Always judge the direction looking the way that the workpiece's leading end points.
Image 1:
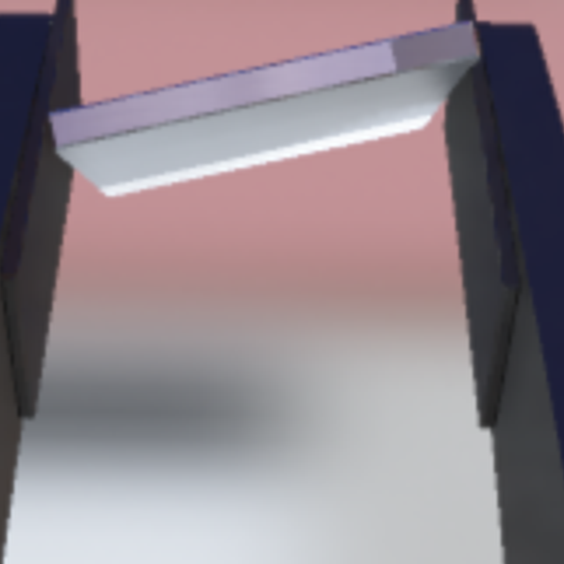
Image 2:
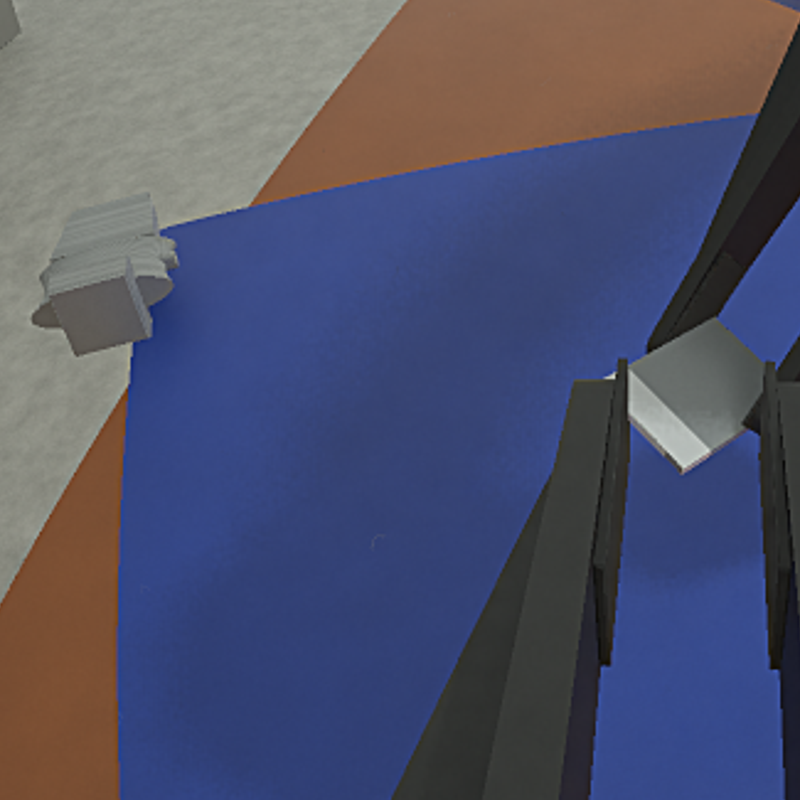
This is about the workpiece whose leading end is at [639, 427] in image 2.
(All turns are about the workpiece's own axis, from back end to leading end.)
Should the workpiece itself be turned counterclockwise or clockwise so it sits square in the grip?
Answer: Clockwise
